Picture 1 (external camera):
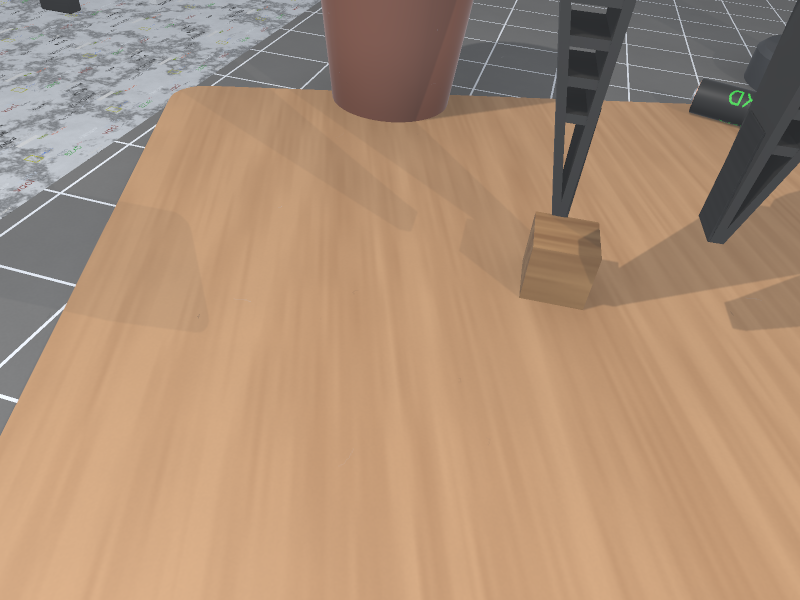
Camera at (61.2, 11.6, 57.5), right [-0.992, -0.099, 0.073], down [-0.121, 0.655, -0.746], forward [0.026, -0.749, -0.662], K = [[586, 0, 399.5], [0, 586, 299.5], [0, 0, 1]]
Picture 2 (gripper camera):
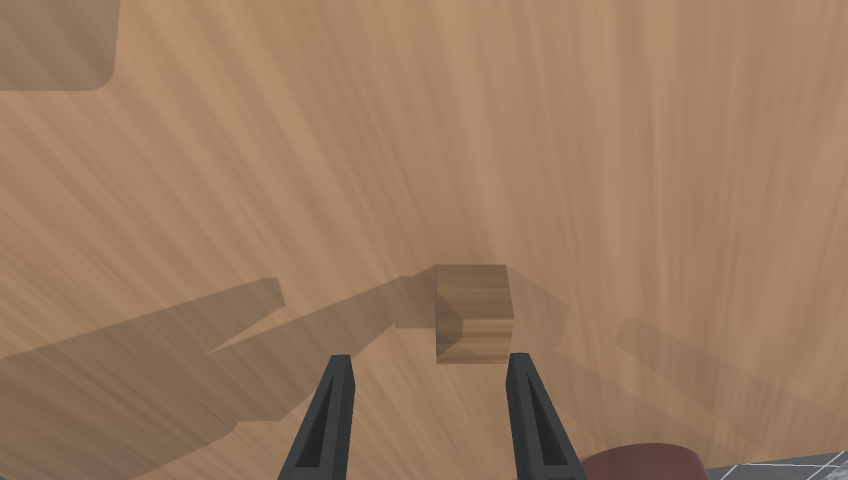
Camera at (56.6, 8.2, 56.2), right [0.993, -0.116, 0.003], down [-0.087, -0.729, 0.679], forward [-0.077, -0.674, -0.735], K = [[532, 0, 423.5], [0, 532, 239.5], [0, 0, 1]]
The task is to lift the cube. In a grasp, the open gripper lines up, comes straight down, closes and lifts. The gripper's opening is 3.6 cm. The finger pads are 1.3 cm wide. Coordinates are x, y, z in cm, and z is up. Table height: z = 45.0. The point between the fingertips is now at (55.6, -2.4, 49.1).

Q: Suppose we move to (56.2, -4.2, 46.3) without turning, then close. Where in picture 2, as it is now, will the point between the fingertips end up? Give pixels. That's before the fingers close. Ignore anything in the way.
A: (457, 317)

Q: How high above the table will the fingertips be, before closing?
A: 1.3 cm

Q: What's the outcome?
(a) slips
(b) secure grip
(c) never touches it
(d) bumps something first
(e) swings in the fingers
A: b
